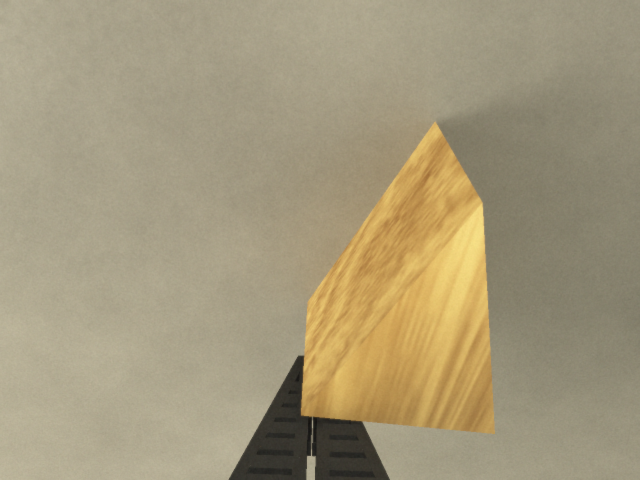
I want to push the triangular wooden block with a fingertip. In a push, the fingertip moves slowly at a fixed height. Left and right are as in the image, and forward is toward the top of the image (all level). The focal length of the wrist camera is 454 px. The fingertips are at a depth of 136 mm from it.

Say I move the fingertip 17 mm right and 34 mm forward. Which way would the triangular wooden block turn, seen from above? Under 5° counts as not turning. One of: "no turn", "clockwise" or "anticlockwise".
clockwise

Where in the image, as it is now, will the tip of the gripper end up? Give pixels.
[377, 272]

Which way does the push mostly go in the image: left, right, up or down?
up

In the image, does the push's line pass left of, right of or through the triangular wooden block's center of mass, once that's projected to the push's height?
Left of it
